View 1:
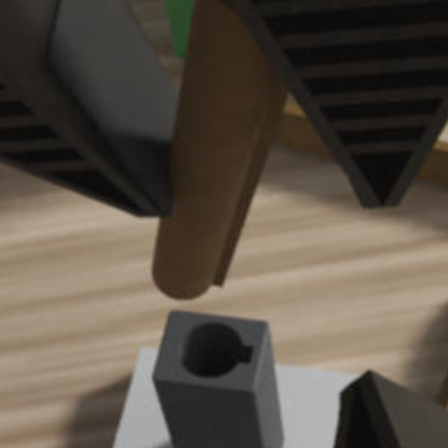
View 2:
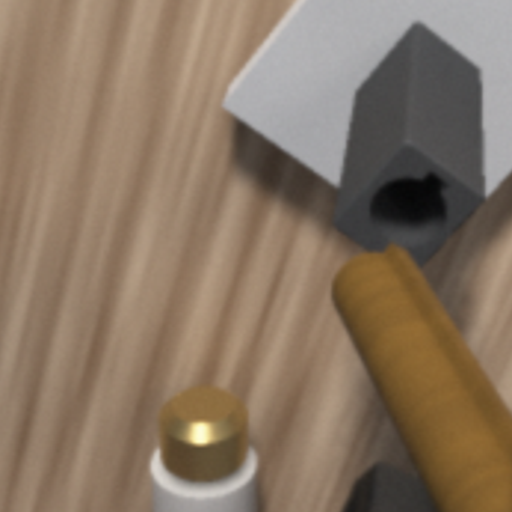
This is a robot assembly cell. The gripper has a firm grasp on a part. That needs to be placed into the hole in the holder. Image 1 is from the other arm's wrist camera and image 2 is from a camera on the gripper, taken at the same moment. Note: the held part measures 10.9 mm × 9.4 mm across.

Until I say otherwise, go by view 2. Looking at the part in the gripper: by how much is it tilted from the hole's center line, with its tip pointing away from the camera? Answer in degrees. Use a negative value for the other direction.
5
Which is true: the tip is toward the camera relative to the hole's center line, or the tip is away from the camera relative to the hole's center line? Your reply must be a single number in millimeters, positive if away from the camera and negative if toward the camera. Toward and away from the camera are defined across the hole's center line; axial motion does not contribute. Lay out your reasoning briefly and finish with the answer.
View 2: tip at x=369, y=287, hole at x=408, y=212
View 1: tip at x=183, y=270, hole at x=211, y=349
Let g be the gap along the axis, d the offset away from view 2's camera, and s the offset to the right in view 2
s ≈ -4.0 mm
In view 2 it looks 9.4 mm out along the axis: 0.49 g + 0.87 d + 0.02 s = 9.4
In view 1 it looks 12.4 mm out along the axis: 0.51 g - 0.16 d - 0.84 s = 12.4
Solving: g = 18.0 mm, d = 0.8 mm
=> 0.8
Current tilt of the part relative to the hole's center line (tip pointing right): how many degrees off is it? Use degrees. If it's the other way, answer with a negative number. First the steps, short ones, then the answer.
Tip at x=369, y=287
30 mm back along its center line: x=446, y=425
If it were straight, that would be at x=350, y=449
The difference has a component of 93.3 px right
At about 9.94 px/mm, that's 93.3 / 9.94 = 9.4 mm
Its back end leans asin(9.4 / 30) = 18° that way, so its tip points left
=> -18
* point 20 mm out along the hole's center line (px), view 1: x=196, y=281
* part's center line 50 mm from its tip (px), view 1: x=216, y=128
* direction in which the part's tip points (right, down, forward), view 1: [-0.21, 0.30, 0.93]
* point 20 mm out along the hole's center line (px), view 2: x=402, y=294
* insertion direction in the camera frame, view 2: [-0.03, -0.53, 0.85]
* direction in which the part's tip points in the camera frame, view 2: [-0.35, -0.46, 0.82]
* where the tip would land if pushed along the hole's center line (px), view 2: x=377, y=214
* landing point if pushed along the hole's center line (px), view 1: x=197, y=332
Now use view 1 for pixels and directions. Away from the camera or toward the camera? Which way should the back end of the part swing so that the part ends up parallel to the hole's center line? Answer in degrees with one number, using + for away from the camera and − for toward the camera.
17
